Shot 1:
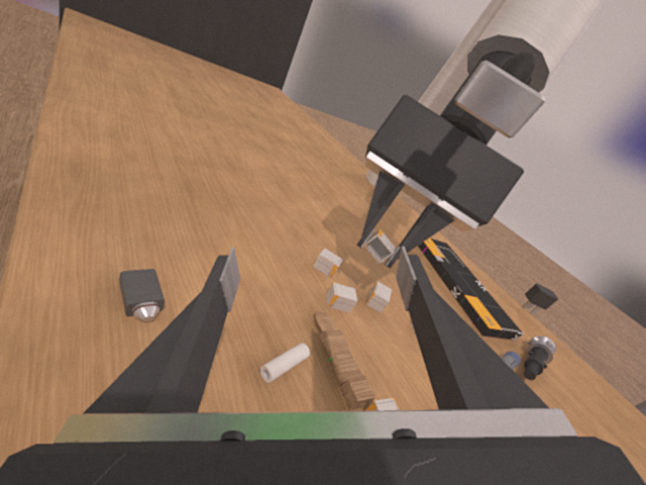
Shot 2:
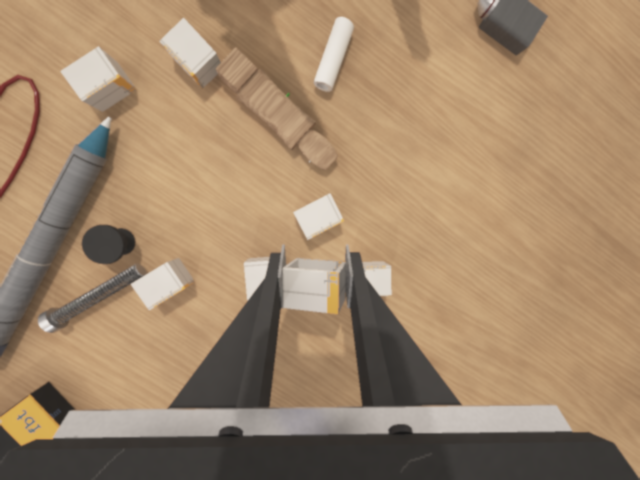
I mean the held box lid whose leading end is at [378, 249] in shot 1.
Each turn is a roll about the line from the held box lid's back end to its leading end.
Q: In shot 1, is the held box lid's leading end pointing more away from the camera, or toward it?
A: Toward

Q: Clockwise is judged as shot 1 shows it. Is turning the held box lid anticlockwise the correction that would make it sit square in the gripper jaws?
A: Yes

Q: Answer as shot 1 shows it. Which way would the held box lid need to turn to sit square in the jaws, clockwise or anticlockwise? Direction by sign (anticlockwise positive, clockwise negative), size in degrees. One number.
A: 16
